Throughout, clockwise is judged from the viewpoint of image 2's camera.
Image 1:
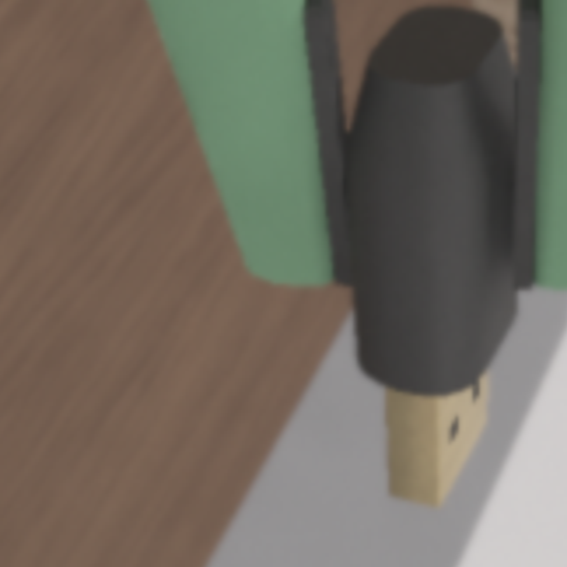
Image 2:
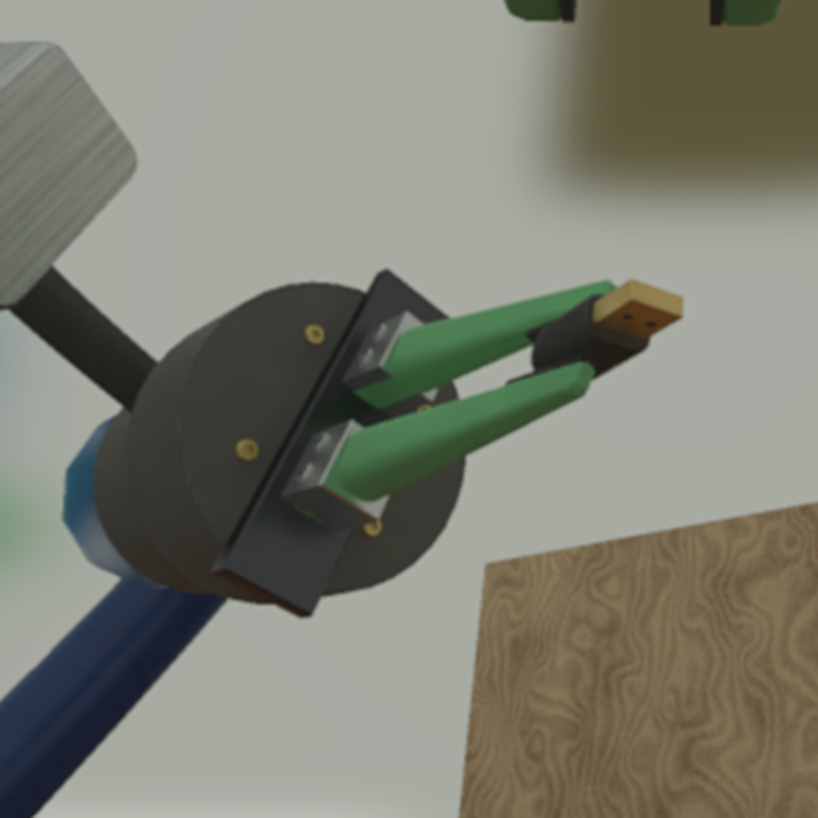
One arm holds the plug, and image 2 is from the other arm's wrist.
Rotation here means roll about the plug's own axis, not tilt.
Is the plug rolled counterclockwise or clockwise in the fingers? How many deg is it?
Counterclockwise, 17°
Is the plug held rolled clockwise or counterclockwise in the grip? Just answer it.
Counterclockwise
